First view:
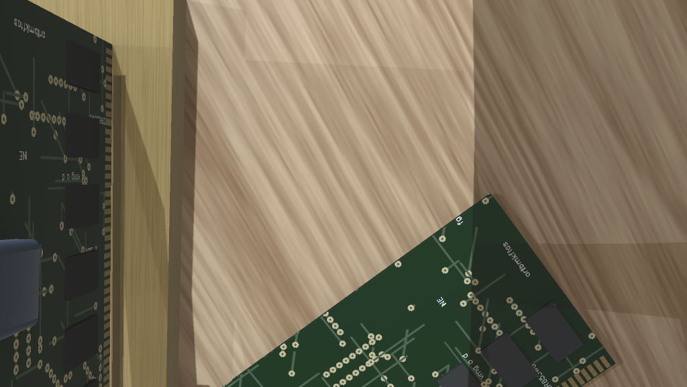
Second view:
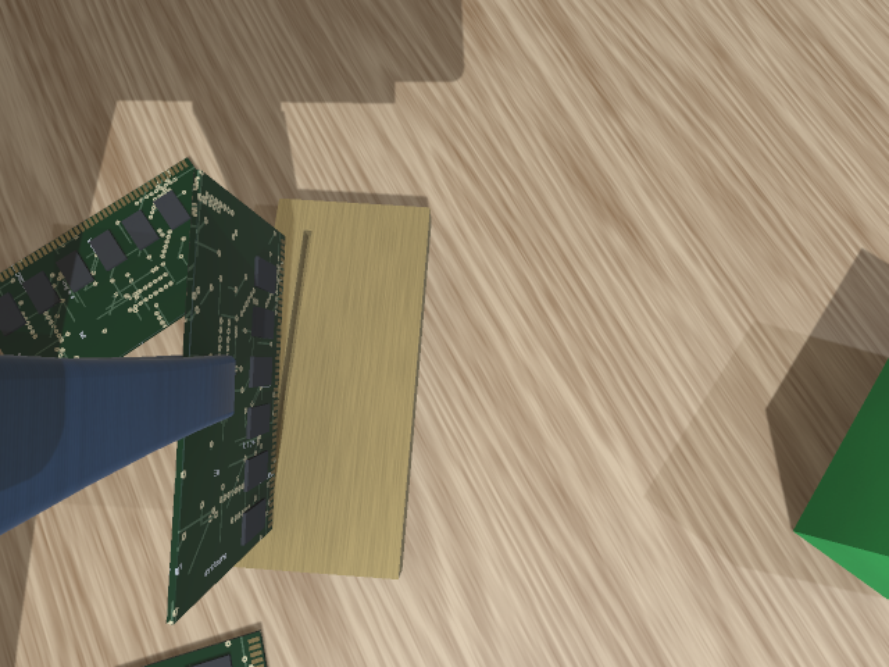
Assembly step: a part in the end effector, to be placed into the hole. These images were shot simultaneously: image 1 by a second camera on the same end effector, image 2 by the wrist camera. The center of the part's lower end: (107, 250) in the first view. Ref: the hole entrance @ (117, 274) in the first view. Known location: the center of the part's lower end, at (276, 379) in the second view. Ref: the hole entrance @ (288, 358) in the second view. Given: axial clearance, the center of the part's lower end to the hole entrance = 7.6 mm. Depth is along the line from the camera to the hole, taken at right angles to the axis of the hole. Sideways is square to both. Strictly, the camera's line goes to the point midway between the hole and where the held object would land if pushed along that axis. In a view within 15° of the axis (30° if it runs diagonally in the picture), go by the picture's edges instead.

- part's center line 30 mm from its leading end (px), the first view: (48, 268)
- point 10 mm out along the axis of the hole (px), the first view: (103, 287)
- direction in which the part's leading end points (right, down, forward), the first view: [0.03, -0.02, 1.00]
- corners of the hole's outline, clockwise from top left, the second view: (303, 233), (310, 233), (271, 501), (263, 500)
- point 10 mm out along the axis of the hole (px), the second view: (278, 353)
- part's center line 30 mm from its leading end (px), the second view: (237, 383)
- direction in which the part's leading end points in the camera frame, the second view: [-0.01, 0.08, 1.00]
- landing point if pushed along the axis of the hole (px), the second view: (284, 381)
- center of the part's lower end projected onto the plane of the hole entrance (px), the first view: (118, 242)
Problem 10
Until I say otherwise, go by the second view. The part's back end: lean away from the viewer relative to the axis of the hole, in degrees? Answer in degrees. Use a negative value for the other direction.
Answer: -4.4
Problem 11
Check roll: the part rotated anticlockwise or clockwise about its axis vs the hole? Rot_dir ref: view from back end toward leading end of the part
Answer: anticlockwise
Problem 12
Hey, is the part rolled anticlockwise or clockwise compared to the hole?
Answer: anticlockwise
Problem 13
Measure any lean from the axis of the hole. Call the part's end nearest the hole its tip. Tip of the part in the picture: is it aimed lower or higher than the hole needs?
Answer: higher
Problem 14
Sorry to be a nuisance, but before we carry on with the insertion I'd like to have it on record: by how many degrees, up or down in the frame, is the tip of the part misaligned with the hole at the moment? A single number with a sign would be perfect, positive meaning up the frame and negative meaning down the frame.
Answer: +8.0°
